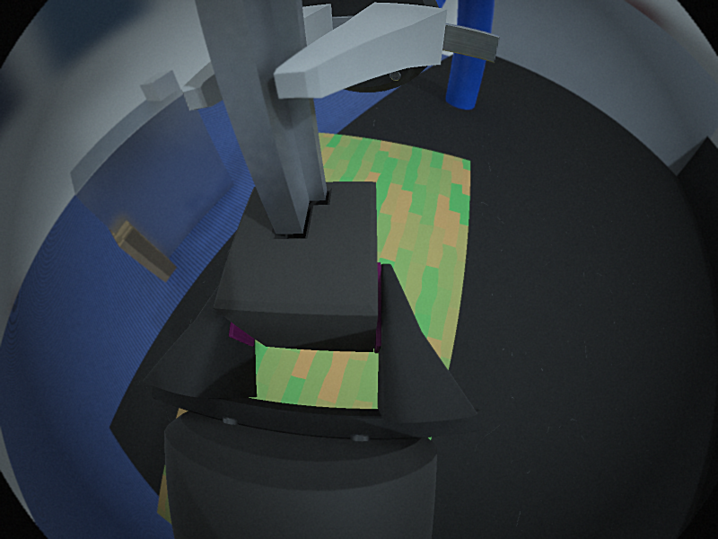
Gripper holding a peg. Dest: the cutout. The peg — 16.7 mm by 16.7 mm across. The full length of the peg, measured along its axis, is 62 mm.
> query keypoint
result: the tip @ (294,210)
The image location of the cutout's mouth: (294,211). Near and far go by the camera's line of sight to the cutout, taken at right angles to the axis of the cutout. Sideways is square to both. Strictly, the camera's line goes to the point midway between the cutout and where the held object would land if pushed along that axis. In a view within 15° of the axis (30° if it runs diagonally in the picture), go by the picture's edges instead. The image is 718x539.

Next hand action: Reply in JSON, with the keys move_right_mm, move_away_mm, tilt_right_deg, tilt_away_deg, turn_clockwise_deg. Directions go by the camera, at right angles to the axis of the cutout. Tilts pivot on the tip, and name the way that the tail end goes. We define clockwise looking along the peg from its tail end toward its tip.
{"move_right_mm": -0.1, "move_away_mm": -0.2, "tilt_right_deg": 0, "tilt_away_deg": 0, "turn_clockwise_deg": 0}
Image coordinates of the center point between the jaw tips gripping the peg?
(236,91)
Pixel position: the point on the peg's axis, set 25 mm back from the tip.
(272,134)
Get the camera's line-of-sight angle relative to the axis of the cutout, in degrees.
46
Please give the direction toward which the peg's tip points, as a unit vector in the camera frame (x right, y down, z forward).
[0.01, 0.50, 0.86]
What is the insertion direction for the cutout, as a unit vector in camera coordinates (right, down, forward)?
[0.02, 0.50, 0.86]
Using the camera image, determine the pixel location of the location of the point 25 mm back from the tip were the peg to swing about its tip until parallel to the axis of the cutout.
(272,134)
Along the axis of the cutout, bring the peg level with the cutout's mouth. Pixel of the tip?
(294,210)
